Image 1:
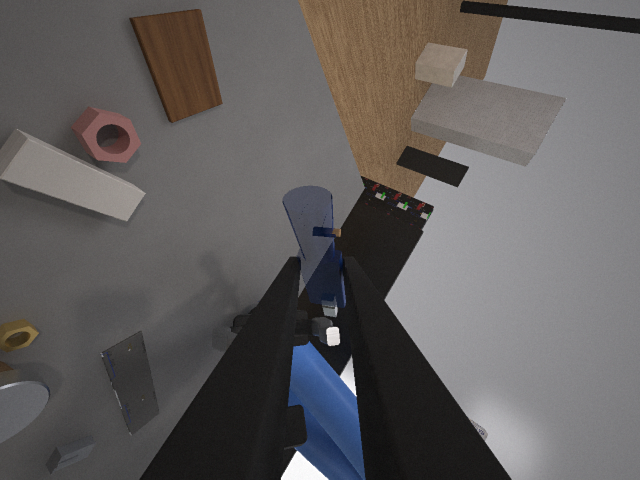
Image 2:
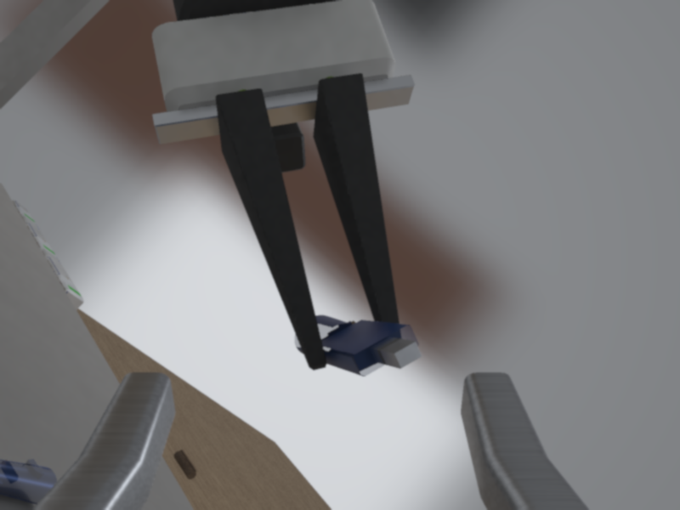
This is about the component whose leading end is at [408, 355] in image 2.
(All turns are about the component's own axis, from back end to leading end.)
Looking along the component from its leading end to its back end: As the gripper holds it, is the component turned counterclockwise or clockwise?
counterclockwise
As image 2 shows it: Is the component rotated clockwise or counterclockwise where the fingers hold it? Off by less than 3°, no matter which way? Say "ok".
counterclockwise
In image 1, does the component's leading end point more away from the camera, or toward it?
away
